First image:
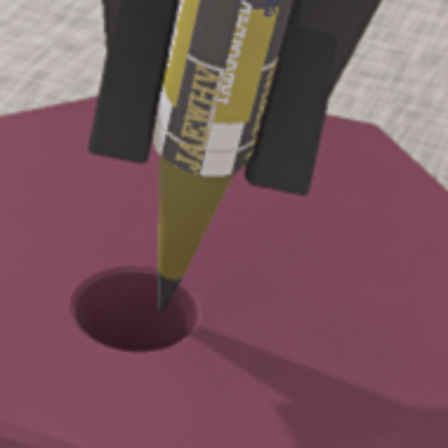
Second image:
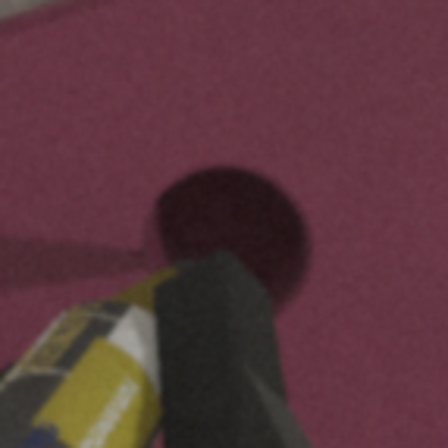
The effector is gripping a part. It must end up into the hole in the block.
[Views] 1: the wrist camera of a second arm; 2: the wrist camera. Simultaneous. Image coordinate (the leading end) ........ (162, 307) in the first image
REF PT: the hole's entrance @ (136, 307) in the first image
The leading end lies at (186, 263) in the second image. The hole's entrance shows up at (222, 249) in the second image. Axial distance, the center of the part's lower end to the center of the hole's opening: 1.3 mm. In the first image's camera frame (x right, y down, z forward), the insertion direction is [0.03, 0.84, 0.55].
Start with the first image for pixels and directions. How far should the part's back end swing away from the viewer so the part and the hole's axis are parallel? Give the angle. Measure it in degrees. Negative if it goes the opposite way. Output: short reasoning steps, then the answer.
If it were straight, the part would be seen about 50° from end-on
It's seen about 48° from end-on
Its back end leans 50 - 48 = 2° toward the viewer, so its leading end points away from the viewer
Answer: 2
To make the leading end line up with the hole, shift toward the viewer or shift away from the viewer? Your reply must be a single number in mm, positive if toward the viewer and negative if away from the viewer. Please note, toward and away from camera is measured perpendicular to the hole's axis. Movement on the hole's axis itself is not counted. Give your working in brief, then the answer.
The first image: leading end at (162, 307), hole at (136, 307)
The second image: leading end at (186, 263), hole at (222, 249)
Let g be the gap along the axis, d the offset away from the first image's camera, and s the offset to the right in the first image
s ≈ 4.3 mm
In the first image it looks 0.1 mm out along the axis: 0.76 g + 0.65 d - 0.01 s = 0.1
In the second image it looks -3.9 mm across the axis (right is positive): 0.74 d - 0.67 s = -3.9
Solving: g = 1.4 mm, d = -1.4 mm
Answer: -1.4
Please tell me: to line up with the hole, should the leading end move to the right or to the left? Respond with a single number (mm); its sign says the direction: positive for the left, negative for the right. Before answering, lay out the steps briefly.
Leading end at (162, 307), hole at (136, 307)
Gap along the axis ≈ 1.3 mm
Pushed straight in, it lands at (162, 314)
Its miss has a component of 26.5 px to the right
Scale that way ≈ 6.18 px/mm
Offset = 26.5 / 6.18 = 4.3 mm
Answer: 4.3
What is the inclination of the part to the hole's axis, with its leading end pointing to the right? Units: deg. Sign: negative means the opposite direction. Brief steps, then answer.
Leading end at (162, 307)
50 mm back along its center line: (224, 49)
If it were straight, that would be at (175, 36)
The difference has a component of 49.7 px to the right
At about 7.2 px/mm, that's 49.7 / 7.2 = 6.9 mm
Its back end leans asin(6.9 / 50) = 8° that way, so its leading end points to the left
Answer: -8
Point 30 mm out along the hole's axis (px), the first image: (140, 155)
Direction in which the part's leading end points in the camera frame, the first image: [-0.10, 0.80, 0.60]
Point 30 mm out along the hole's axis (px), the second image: (204, 330)
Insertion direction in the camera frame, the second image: [0.16, -0.26, 0.95]
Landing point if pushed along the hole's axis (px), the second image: (187, 260)
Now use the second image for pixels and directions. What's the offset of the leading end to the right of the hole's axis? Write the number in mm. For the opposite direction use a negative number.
-3.8
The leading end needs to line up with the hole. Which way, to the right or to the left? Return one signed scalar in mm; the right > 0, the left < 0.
3.8
